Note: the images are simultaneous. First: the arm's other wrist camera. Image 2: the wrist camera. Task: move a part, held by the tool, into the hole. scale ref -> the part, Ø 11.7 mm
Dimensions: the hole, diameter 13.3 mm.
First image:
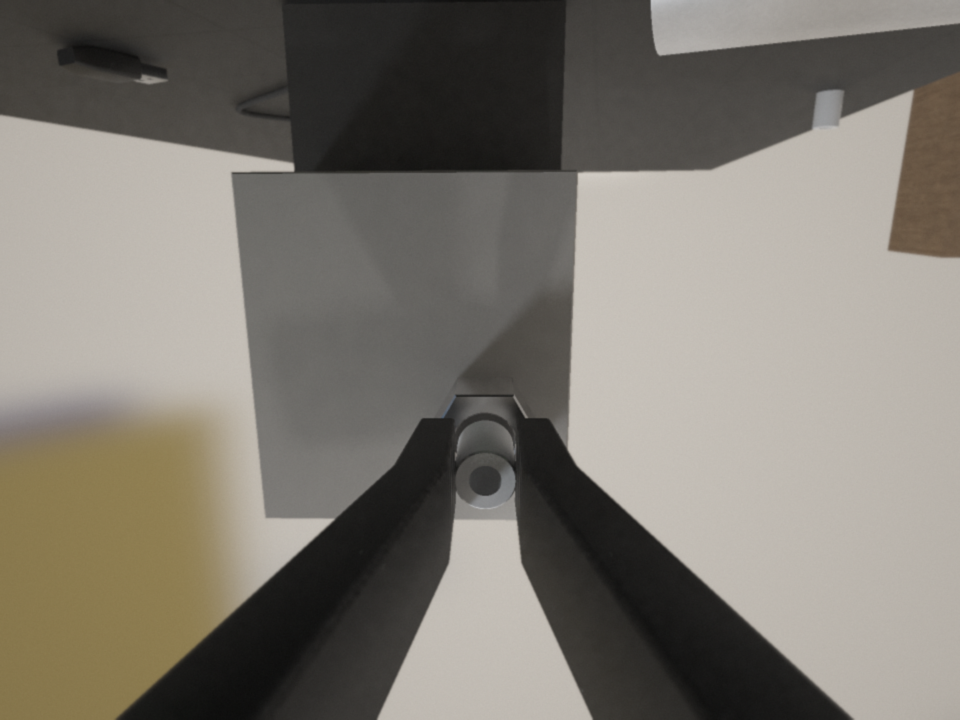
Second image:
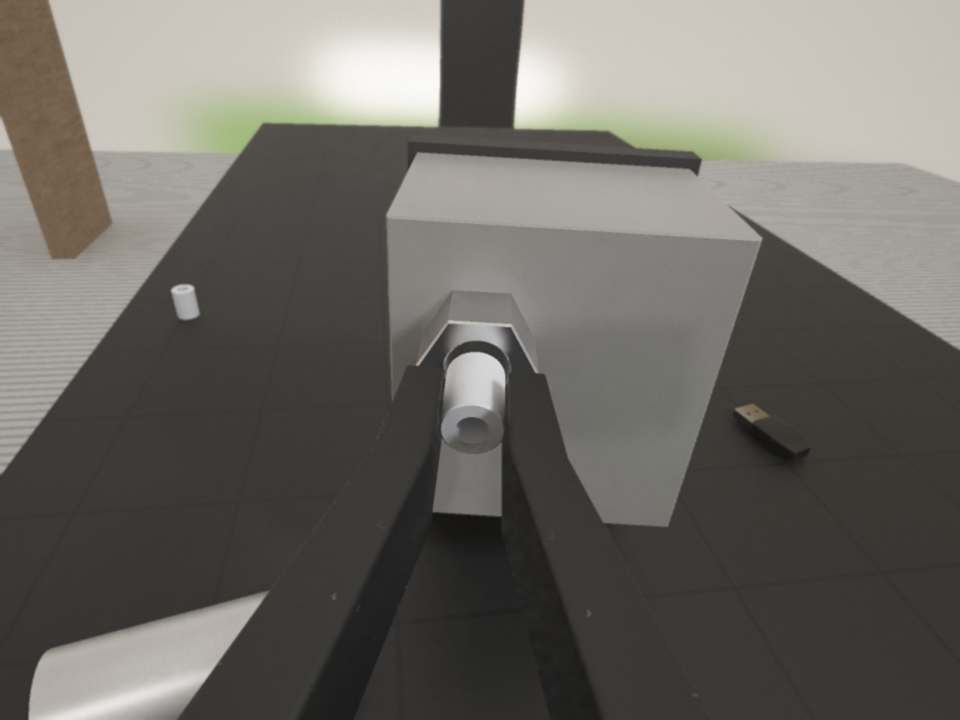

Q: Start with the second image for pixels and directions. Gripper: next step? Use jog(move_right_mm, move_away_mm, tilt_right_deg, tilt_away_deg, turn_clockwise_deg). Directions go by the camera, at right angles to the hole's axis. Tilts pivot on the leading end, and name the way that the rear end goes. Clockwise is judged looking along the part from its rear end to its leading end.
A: jog(0.2, -0.2, 0, 0, 0)
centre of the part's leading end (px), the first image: (485, 446)
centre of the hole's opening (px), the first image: (484, 443)
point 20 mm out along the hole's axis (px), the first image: (484, 484)
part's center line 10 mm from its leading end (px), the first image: (485, 466)
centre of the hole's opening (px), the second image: (476, 370)
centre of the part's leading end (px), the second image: (475, 377)
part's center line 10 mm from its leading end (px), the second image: (473, 407)
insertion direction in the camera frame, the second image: [0.04, -0.54, 0.84]
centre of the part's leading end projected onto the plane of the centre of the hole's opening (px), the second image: (476, 370)
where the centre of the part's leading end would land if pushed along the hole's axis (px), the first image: (485, 442)

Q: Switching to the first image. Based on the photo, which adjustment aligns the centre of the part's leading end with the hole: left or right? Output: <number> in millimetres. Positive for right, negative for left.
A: -0.2

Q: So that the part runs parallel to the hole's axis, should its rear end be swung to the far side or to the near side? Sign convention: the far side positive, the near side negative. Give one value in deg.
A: 0
